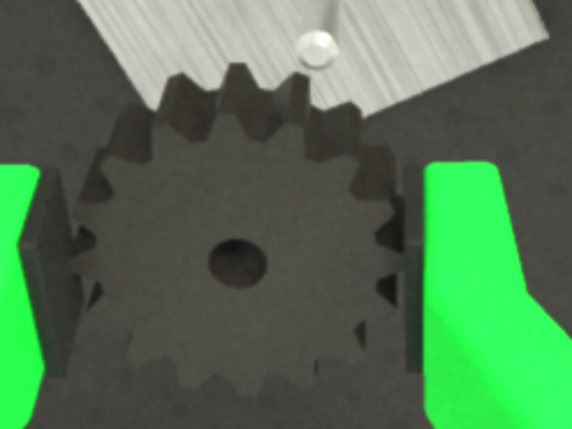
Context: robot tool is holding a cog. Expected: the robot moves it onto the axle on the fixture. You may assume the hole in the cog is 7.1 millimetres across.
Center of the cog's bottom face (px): (248, 205)
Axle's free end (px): (316, 55)
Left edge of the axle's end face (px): (303, 52)
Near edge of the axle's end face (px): (317, 43)
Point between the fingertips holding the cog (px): (239, 232)
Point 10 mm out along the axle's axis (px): (312, 84)
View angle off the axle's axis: 26°
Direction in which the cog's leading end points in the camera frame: [-0.03, -0.49, 0.87]
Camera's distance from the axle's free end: 22.3 cm
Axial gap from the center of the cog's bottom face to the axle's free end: 45 mm
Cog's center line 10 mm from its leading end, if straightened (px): (240, 248)
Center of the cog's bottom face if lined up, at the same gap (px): (295, 207)
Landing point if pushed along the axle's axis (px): (277, 53)

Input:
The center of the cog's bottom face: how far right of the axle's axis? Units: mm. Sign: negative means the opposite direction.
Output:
-6

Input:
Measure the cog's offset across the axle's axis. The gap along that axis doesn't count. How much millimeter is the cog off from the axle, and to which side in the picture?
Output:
6 mm to the left

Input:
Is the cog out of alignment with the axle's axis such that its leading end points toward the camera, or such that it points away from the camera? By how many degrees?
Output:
Away, 1°
